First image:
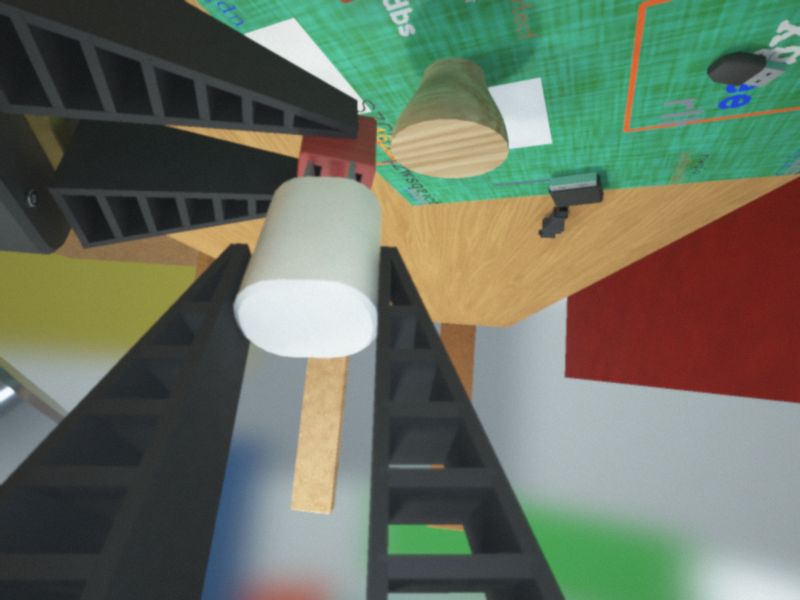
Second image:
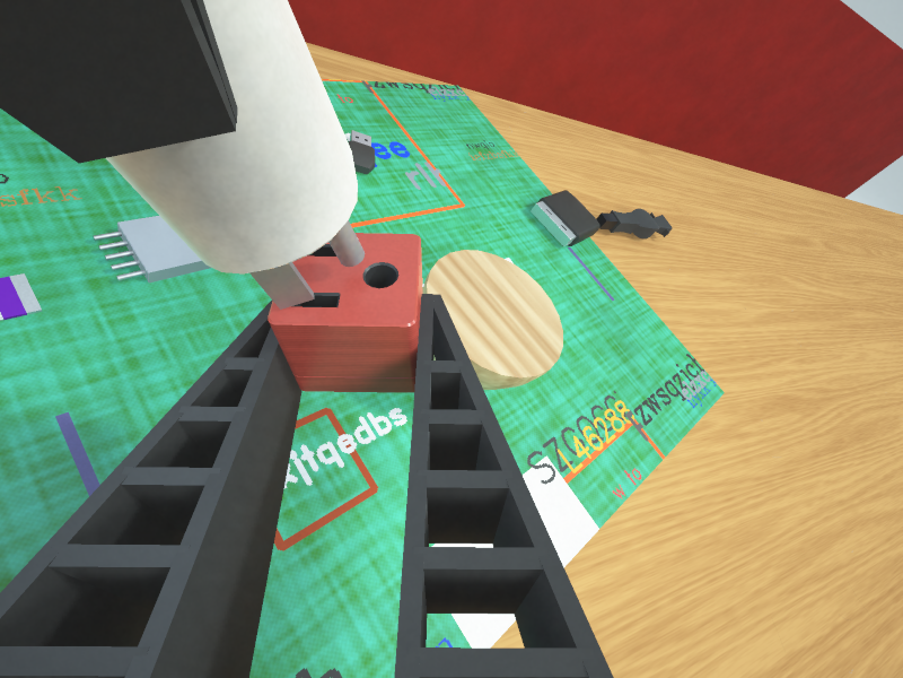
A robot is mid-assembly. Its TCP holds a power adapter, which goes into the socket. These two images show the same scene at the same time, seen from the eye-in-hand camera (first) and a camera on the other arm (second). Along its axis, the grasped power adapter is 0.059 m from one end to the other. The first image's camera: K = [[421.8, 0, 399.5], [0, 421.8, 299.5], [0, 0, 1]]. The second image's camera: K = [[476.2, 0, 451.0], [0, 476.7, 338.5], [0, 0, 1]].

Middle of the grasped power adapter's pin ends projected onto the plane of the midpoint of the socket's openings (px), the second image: (325, 275)
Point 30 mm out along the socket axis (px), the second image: (316, 121)
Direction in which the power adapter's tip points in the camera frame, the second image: [0.19, 0.53, 0.83]
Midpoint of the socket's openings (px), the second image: (349, 274)
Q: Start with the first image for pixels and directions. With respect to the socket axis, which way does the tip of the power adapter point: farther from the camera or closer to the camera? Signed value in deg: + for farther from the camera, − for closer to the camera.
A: 12
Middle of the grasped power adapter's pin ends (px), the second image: (323, 268)
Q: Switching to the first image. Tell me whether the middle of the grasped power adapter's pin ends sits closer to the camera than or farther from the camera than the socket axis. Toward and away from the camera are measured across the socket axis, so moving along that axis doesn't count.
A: Closer
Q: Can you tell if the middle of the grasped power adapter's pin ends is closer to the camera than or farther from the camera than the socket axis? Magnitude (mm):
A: Closer, 5 mm
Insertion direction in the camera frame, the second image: [-0.02, 0.58, 0.81]
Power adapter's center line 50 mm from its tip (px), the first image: (312, 297)
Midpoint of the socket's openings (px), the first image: (333, 190)
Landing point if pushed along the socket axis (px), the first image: (334, 180)
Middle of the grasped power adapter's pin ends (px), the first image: (333, 184)
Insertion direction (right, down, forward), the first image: [-0.01, -0.86, 0.52]
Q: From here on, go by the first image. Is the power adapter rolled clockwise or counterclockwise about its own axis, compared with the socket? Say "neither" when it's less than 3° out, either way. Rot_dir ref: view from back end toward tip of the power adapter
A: Counterclockwise
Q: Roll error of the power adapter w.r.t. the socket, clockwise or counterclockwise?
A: Counterclockwise
